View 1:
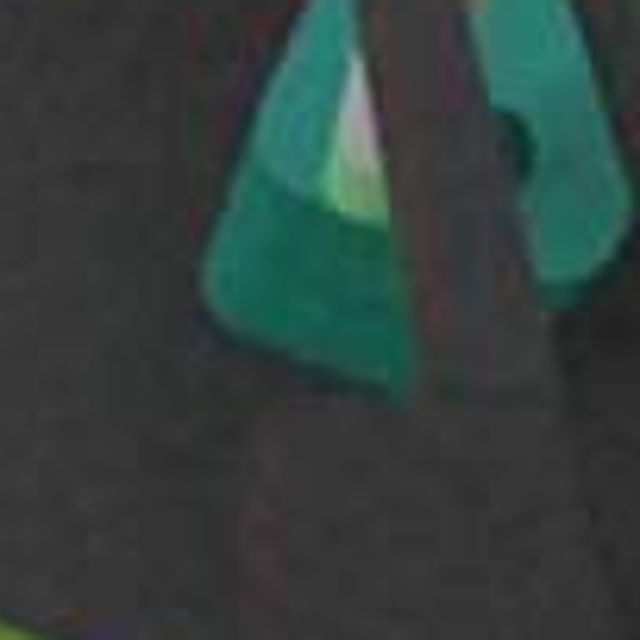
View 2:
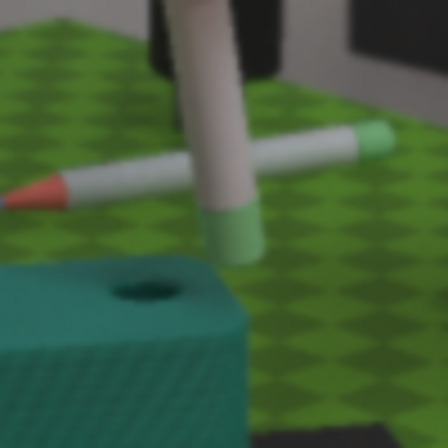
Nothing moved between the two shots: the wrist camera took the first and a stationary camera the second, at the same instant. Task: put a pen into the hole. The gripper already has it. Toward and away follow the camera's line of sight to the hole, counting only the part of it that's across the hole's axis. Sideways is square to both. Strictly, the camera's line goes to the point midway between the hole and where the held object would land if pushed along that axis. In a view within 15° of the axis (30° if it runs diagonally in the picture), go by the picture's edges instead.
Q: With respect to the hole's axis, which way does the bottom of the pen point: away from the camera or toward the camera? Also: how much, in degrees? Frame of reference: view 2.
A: away, 7 degrees
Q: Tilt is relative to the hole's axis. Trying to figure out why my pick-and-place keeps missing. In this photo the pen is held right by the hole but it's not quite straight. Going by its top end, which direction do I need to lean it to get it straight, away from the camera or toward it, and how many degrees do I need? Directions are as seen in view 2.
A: Away from the camera, 7°
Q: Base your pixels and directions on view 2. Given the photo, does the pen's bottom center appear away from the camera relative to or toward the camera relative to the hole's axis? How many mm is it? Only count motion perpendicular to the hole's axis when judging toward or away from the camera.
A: toward, 6.8 mm
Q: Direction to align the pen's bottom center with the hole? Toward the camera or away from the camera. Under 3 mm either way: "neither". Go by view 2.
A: away
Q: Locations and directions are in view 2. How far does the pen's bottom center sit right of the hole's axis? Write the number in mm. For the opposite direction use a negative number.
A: +14.2
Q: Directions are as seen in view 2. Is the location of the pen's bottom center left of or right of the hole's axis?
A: right
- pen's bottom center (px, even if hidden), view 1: [371, 187]
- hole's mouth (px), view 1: [488, 146]
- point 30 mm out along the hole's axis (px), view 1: [561, 26]
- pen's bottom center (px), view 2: [236, 258]
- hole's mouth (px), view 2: [145, 288]
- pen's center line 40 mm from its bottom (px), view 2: [199, 22]
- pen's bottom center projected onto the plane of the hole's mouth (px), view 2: [235, 303]
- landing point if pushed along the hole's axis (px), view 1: [358, 211]
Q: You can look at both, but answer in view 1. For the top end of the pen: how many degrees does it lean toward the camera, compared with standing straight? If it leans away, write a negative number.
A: -9°
